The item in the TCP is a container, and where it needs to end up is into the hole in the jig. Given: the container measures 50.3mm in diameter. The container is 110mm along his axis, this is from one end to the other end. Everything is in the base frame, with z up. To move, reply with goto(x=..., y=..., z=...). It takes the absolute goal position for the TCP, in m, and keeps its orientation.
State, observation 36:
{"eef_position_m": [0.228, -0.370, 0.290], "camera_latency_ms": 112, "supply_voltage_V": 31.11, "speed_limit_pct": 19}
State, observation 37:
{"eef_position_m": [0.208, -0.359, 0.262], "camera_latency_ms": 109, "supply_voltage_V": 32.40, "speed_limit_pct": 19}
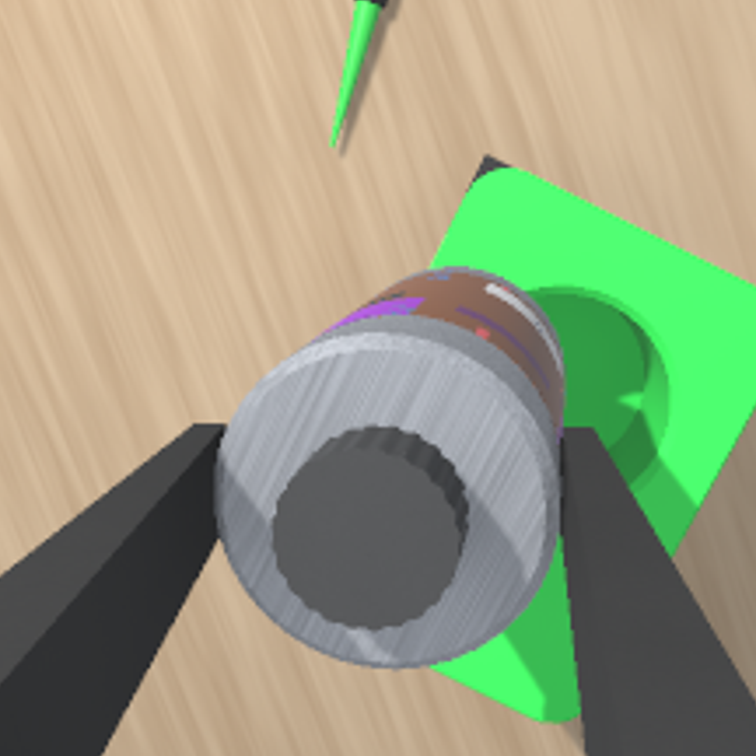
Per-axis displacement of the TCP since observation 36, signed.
[-0.020, 0.011, -0.028]
